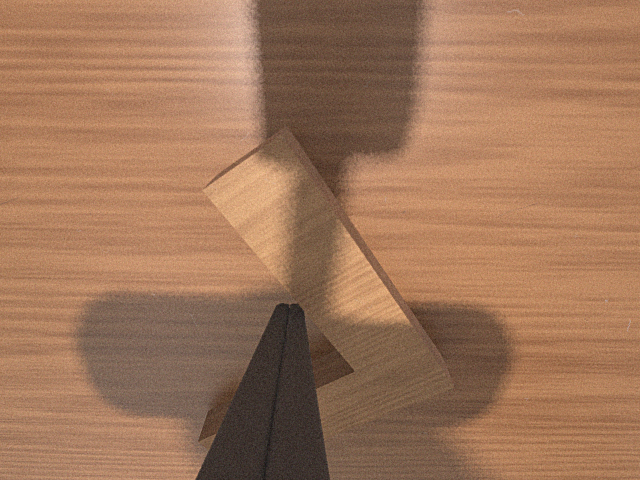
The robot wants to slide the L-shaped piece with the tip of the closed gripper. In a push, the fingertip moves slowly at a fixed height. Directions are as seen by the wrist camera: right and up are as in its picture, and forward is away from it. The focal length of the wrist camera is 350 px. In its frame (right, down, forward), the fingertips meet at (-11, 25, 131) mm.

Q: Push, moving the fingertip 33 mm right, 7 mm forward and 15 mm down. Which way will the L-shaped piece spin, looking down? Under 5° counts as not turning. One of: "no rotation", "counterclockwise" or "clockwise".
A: clockwise
